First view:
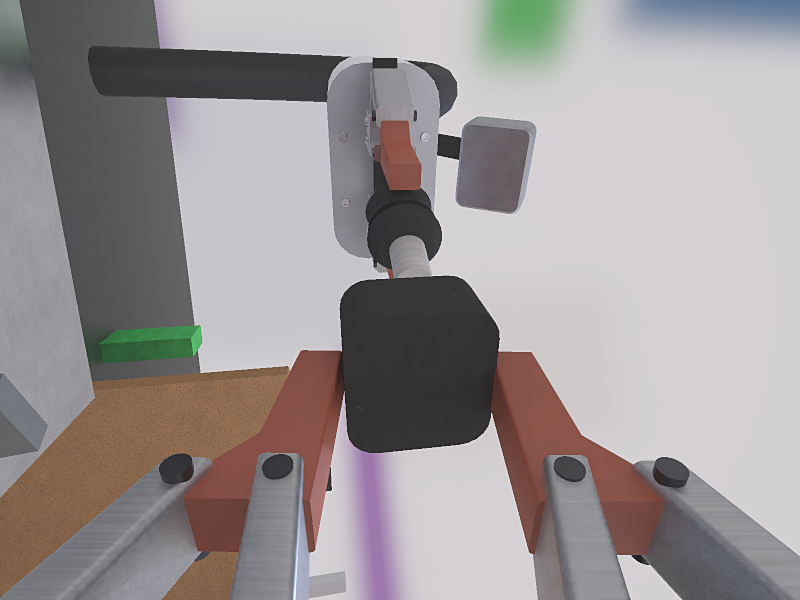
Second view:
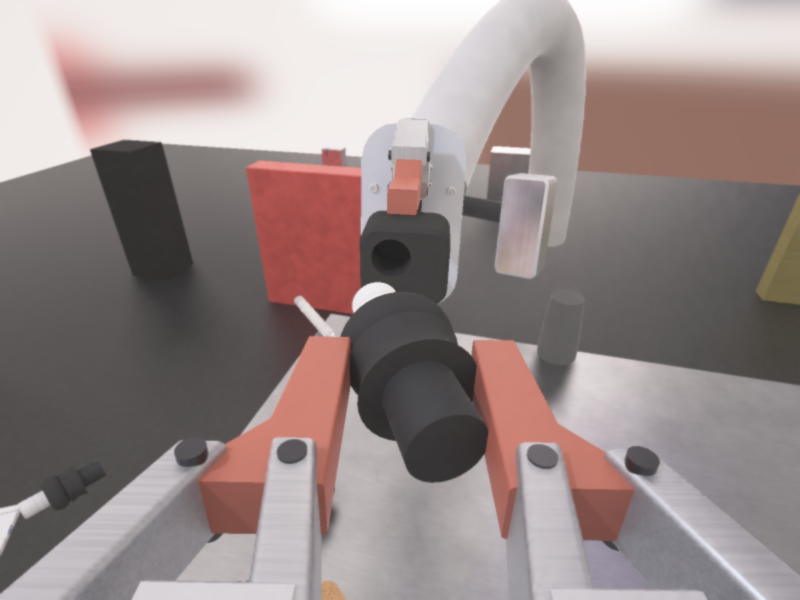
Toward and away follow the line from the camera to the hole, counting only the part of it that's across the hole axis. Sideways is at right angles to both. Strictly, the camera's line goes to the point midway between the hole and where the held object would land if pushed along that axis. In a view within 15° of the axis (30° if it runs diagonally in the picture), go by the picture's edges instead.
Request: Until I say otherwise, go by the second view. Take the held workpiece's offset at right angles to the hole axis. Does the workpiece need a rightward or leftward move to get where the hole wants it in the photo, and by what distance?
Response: Rightward, 1.4 mm
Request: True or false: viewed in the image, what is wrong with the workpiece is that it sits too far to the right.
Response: False
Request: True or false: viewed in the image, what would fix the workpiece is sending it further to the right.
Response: True
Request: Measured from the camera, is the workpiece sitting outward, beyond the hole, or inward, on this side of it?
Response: Inward
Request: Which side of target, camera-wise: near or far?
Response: Near.
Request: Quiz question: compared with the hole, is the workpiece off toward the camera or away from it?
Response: Toward it
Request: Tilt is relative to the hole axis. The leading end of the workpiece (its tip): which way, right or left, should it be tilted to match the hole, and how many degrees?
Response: Right, 20°
